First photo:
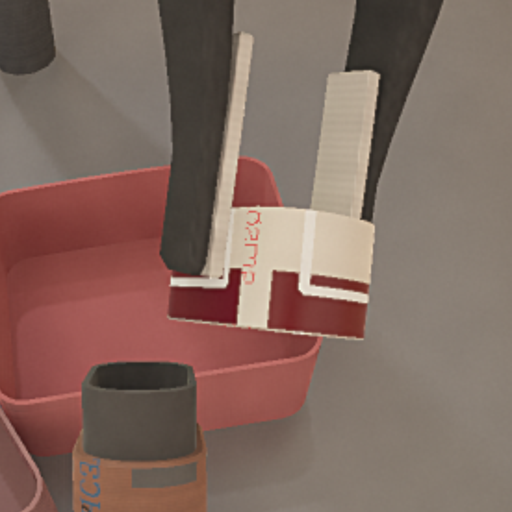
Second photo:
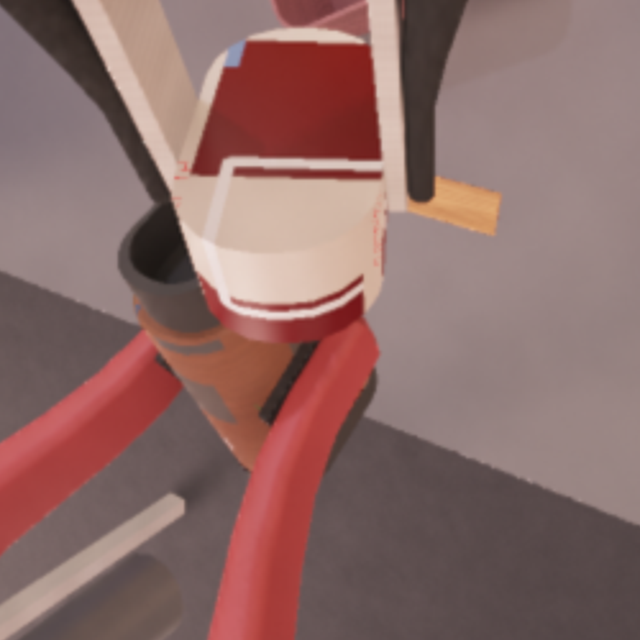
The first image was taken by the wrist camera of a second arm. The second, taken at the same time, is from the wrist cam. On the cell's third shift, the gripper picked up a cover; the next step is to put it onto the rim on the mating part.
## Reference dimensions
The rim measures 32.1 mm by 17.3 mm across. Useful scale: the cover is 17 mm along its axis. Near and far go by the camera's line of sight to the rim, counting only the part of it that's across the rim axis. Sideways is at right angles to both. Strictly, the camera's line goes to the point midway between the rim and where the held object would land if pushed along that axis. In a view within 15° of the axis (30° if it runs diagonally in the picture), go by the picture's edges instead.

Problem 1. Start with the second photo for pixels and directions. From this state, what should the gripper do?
Swing the cover's rear end 7° left, pivoting on its leading end. Twist it 28° clockwise, as seen from its rear end. Move the cover 11 mm left and 16 mm to the far side. Then slide it straight on.

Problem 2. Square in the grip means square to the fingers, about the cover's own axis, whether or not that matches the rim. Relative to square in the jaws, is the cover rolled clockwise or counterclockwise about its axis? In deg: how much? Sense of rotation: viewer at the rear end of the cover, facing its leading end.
0°
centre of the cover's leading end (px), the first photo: (260, 328)
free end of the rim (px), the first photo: (140, 374)
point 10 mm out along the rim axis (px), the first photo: (140, 312)
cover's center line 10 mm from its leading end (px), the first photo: (266, 266)
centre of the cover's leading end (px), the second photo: (302, 220)
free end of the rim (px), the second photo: (212, 206)
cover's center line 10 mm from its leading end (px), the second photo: (295, 168)
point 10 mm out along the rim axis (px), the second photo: (191, 161)
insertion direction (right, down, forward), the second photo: [0.08, 0.66, 0.75]
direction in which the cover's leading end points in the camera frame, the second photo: [-0.04, 0.68, 0.73]
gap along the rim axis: 8 mm
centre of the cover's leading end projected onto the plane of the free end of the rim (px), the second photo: (314, 254)
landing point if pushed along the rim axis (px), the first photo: (259, 375)

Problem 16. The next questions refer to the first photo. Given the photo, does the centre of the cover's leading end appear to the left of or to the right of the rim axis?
right
